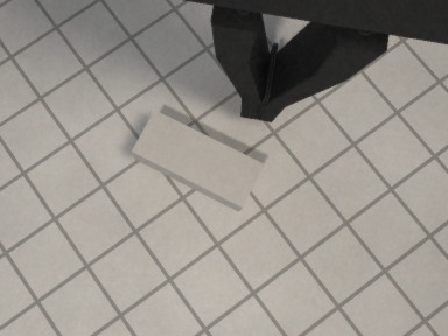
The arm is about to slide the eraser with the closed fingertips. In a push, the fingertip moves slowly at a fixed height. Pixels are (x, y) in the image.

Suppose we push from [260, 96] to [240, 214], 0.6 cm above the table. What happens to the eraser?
It slides, and turns clockwise by about 50° (seen from above).
